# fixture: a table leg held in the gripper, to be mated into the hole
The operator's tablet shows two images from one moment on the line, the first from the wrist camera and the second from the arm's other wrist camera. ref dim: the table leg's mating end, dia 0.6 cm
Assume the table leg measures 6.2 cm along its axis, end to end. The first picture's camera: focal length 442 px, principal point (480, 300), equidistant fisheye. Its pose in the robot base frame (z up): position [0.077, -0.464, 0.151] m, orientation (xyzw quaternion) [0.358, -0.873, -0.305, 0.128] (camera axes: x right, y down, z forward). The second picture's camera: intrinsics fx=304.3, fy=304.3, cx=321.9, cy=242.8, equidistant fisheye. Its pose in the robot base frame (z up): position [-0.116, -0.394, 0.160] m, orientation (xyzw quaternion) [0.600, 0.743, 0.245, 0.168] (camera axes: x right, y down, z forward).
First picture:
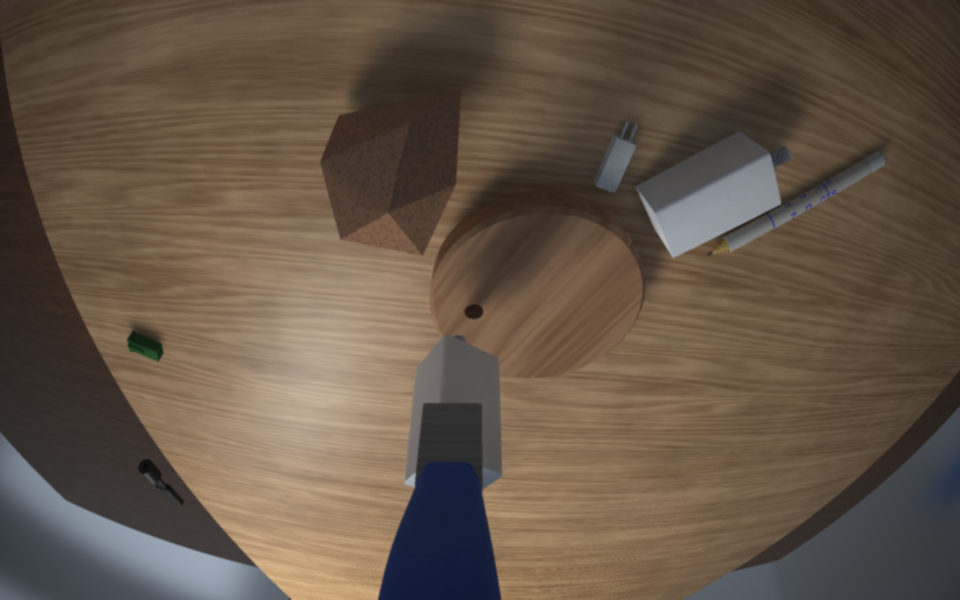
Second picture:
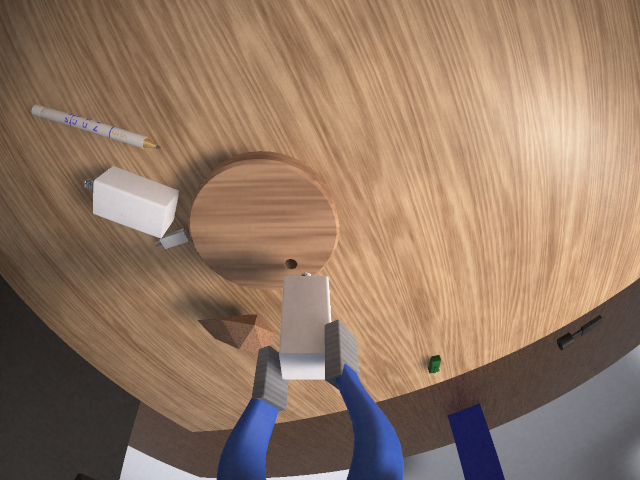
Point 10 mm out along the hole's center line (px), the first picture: (474, 328)
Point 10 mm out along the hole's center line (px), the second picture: (290, 274)
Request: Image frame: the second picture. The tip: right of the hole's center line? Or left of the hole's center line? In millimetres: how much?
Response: 9.4 mm right
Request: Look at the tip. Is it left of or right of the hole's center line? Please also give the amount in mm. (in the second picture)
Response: 9.4 mm right
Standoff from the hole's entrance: 9.1 mm
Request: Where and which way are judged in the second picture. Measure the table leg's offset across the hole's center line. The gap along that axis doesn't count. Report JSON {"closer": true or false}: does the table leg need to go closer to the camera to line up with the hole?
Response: {"closer": true}
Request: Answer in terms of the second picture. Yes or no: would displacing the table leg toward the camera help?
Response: Yes
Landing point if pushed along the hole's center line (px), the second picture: (306, 266)
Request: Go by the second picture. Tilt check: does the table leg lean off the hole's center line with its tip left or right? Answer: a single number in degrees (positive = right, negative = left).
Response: 0
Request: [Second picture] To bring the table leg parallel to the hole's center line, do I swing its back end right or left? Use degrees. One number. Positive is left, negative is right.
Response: 0
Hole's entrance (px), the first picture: (474, 311)
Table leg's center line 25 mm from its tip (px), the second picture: (306, 307)
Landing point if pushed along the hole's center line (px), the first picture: (458, 324)
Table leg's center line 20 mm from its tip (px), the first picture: (456, 377)
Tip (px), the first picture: (457, 340)
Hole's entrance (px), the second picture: (290, 264)
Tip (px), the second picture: (306, 276)
